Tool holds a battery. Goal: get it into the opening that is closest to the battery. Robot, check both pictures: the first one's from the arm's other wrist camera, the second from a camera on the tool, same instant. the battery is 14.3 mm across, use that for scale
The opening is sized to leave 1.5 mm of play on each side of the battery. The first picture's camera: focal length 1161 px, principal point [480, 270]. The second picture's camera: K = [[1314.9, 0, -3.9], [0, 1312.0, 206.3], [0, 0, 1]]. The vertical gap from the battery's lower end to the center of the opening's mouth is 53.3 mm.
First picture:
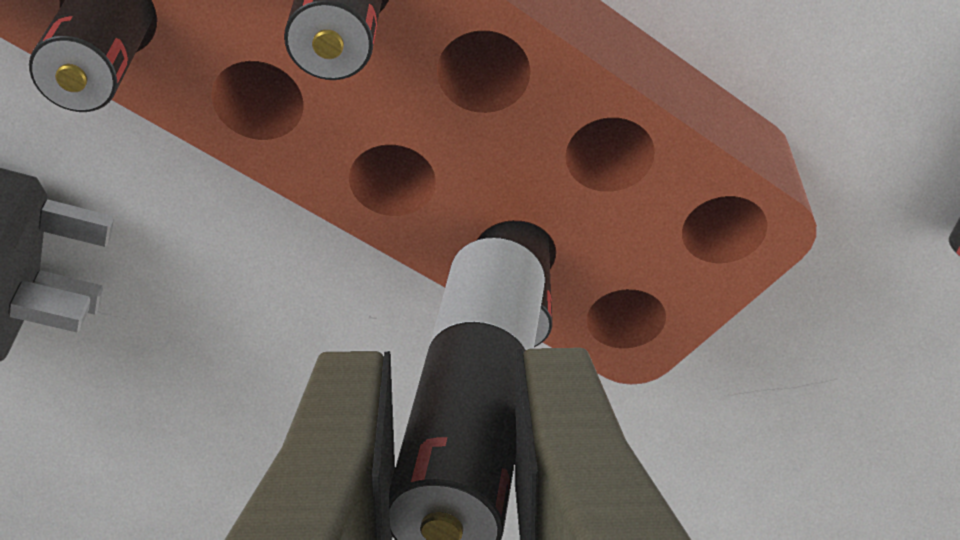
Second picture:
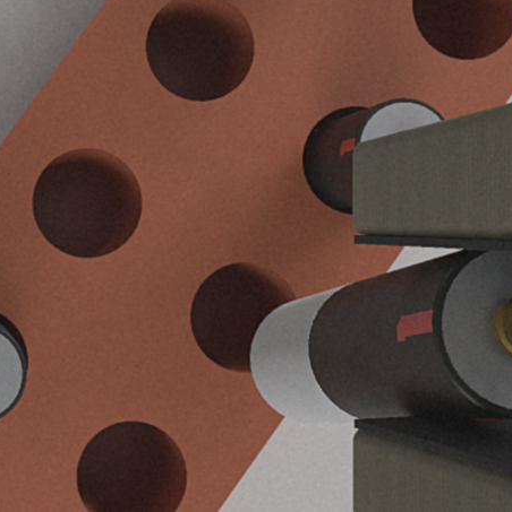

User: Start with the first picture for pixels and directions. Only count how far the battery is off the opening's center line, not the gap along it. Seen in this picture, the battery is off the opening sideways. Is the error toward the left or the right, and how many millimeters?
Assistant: Toward the right, 3 mm
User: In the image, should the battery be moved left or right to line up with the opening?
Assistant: Left
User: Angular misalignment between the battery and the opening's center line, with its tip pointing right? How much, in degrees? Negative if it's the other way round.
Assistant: 7.2
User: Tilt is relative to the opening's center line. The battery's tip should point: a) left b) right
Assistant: a
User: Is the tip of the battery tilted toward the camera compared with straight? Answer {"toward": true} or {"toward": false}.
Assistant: {"toward": false}
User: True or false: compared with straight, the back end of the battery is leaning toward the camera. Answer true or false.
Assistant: true
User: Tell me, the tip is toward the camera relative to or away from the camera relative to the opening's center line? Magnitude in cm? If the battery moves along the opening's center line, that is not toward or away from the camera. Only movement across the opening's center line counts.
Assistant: 0.4 cm away
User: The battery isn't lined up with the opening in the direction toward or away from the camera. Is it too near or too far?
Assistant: Too far
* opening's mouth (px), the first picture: [483, 72]
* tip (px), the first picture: [497, 276]
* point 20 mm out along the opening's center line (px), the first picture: [482, 131]
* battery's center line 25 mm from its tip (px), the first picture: [473, 384]
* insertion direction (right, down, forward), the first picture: [0.02, -0.63, 0.77]
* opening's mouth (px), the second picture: [245, 317]
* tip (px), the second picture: [309, 361]
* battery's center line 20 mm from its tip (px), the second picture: [375, 350]
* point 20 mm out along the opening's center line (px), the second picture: [276, 323]
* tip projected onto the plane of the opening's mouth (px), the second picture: [216, 335]
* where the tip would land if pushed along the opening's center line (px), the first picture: [498, 93]
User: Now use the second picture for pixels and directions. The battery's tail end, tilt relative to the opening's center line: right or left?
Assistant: right
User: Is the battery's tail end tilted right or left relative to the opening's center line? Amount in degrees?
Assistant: 3.7 degrees right
